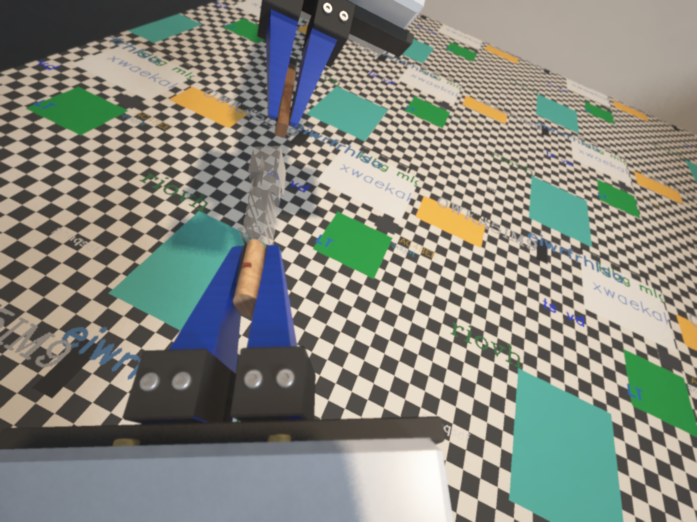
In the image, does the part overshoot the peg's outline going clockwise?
No.
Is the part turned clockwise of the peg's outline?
No.
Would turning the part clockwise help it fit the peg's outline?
Yes.
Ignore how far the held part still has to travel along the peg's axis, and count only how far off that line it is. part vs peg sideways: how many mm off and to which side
3.2 mm, left
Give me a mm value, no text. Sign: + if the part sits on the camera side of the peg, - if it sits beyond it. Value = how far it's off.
-3.4
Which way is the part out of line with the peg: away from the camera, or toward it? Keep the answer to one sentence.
It is out of line away from the camera.
